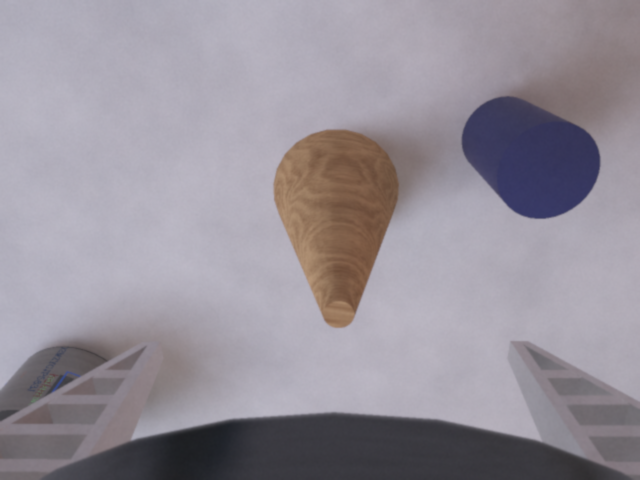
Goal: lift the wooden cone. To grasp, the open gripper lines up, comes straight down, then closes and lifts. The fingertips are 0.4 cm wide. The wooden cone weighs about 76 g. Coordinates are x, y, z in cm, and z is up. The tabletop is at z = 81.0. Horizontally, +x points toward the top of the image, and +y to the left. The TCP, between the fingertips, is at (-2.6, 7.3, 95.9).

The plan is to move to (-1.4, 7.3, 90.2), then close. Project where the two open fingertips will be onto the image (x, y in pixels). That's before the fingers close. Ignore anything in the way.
(212, 202) and (453, 200)

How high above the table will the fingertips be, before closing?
9.2 cm

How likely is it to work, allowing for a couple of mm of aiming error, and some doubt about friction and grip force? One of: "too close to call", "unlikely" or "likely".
unlikely
